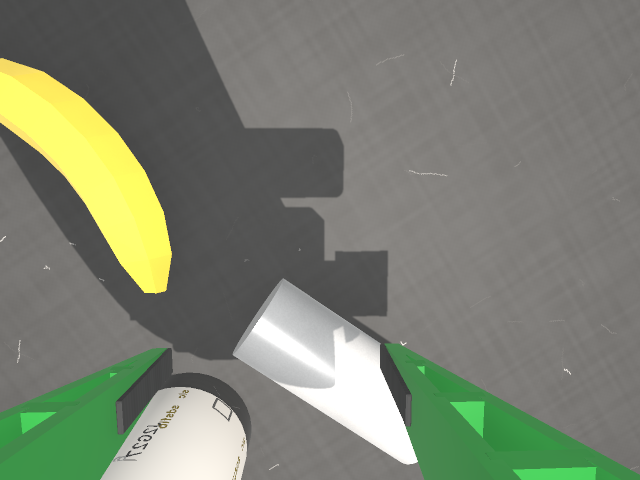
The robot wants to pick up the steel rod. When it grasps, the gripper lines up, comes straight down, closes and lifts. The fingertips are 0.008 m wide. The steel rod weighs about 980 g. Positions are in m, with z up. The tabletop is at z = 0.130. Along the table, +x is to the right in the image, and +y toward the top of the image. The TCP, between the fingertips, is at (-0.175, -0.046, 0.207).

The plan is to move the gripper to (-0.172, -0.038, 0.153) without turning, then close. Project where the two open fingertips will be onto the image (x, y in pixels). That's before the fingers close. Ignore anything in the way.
(222, 290) and (361, 288)

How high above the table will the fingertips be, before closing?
0.023 m

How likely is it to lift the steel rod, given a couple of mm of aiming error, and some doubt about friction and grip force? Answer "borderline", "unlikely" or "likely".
unlikely

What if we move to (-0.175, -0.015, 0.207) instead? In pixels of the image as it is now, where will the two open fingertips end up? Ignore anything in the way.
(168, 259) and (381, 256)

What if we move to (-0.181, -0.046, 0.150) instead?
(207, 305) and (343, 303)

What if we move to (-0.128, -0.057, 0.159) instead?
(320, 333) and (459, 331)

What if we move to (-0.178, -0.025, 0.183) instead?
(187, 277) and (360, 275)

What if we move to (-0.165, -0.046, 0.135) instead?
(245, 297) and (369, 295)

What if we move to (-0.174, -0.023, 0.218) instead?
(155, 296) and (391, 293)
